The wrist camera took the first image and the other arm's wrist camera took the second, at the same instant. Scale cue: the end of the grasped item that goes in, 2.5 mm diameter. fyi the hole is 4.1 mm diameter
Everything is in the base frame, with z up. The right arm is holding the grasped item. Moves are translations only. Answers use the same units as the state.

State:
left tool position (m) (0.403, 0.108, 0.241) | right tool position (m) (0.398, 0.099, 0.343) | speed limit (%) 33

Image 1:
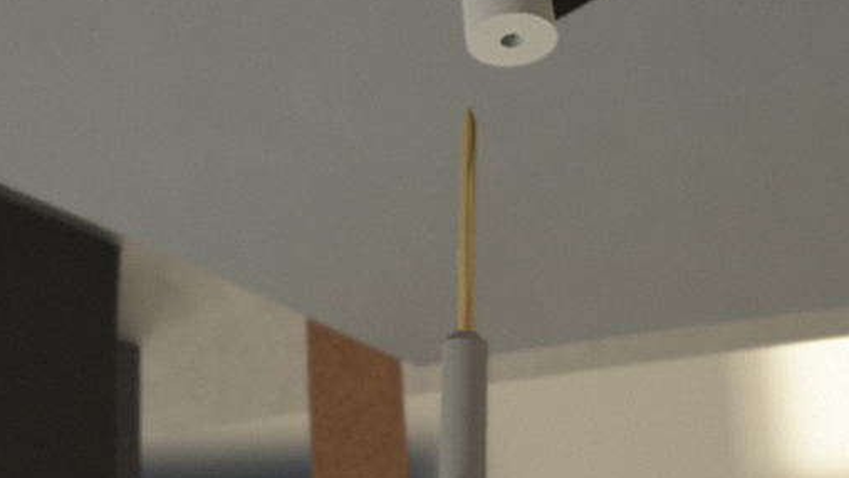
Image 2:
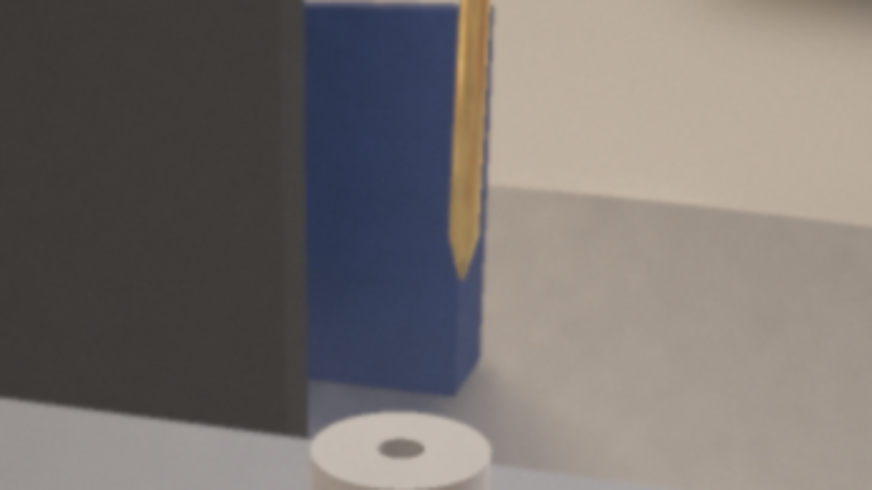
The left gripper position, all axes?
(0.403, 0.108, 0.241)
